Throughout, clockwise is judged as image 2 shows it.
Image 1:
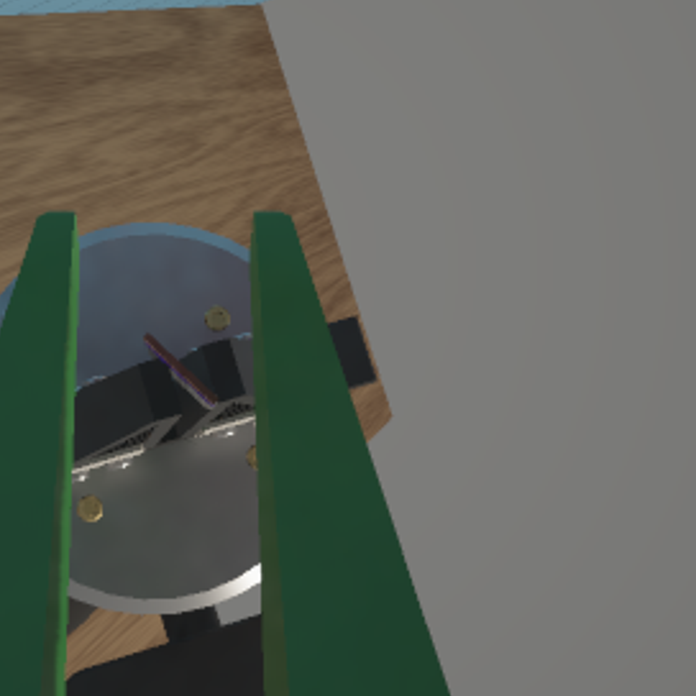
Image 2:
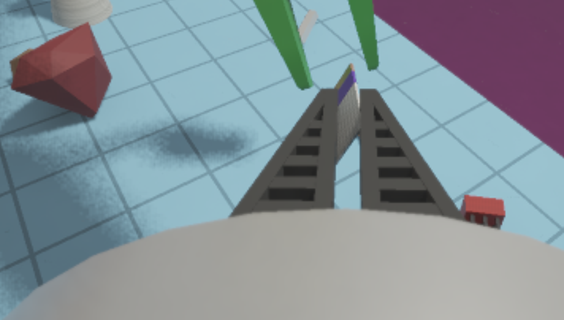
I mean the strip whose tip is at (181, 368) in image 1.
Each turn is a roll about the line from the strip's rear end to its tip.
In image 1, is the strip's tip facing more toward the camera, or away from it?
Toward
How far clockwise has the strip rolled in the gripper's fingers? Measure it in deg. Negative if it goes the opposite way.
30.3
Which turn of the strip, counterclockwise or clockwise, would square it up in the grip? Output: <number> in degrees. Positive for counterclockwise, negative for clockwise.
30.3
